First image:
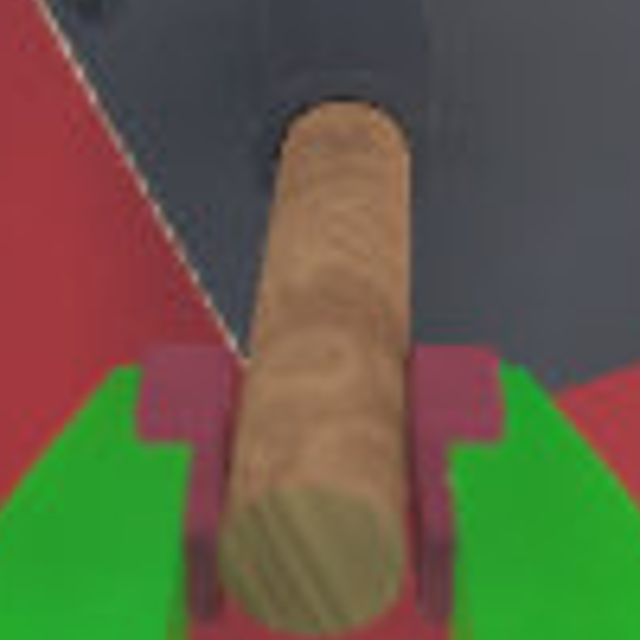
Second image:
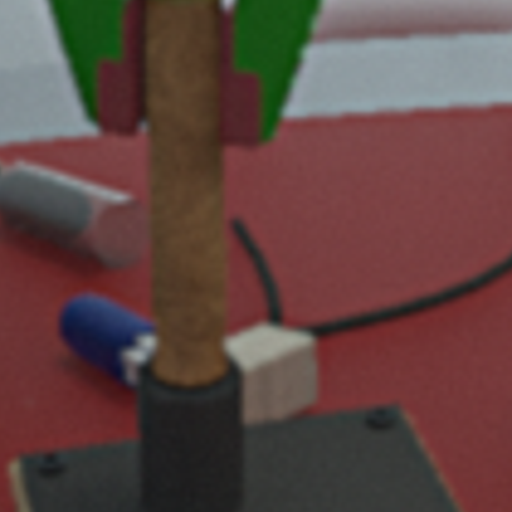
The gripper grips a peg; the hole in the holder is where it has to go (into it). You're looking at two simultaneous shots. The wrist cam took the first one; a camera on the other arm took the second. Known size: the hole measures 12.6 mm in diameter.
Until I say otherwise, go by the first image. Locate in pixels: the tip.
[344, 160]
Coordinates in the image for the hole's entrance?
[342, 156]
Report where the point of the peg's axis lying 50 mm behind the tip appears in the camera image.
[321, 450]
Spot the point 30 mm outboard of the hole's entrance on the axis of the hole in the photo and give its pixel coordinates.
[339, 334]
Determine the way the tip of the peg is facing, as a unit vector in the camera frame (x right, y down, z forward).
[0.05, -0.32, 0.95]
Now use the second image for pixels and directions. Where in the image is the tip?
[190, 367]
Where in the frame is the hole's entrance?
[189, 370]
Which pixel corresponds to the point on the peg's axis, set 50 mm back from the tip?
[185, 77]
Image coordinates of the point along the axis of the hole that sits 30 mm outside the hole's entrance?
[187, 208]
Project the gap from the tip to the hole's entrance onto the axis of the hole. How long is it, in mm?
0.7 mm
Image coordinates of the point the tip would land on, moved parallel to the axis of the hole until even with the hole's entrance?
[190, 371]
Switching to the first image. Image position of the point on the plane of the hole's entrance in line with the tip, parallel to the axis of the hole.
[344, 157]
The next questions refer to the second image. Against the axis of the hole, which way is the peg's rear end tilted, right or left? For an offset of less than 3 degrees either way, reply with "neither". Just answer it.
neither
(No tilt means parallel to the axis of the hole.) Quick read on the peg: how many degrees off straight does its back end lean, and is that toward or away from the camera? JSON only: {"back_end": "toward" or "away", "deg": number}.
{"back_end": "away", "deg": 5.2}
